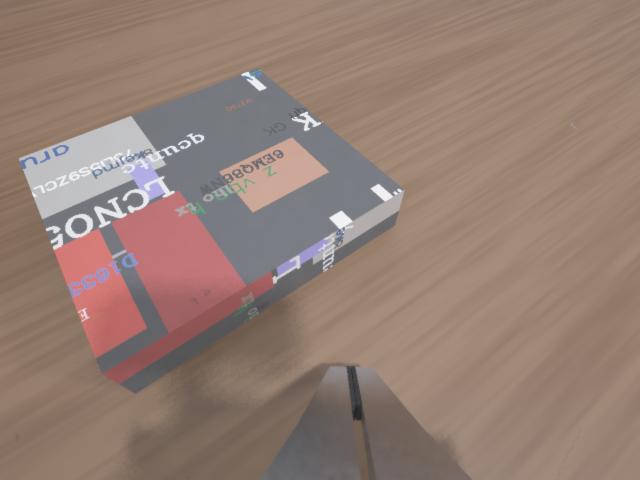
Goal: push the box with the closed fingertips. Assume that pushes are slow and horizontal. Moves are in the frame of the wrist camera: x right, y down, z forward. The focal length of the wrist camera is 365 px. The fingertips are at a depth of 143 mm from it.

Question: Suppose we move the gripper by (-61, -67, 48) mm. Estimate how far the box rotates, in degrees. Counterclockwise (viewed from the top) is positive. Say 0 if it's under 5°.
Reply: 0

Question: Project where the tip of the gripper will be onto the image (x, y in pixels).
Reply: (226, 212)

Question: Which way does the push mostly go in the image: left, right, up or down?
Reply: up

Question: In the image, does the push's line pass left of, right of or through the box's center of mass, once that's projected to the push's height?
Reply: Through it
